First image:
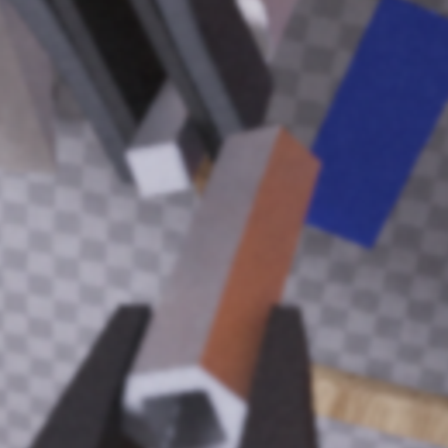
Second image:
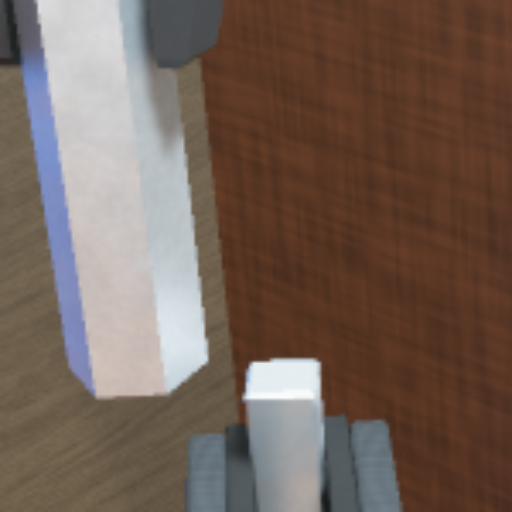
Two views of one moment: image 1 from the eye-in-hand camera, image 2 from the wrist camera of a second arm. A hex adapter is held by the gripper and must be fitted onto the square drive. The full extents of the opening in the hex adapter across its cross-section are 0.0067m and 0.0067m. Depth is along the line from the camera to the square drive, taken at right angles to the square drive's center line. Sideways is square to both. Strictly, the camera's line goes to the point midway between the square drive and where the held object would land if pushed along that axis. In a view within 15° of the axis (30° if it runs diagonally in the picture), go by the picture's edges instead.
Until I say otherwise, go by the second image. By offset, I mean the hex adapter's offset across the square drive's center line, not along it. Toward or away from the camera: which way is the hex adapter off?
Away from the camera
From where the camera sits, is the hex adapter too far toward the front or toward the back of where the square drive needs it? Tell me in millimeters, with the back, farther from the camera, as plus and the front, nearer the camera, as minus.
+4 mm
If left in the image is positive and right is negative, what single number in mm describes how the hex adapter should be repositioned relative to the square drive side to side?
-13 mm
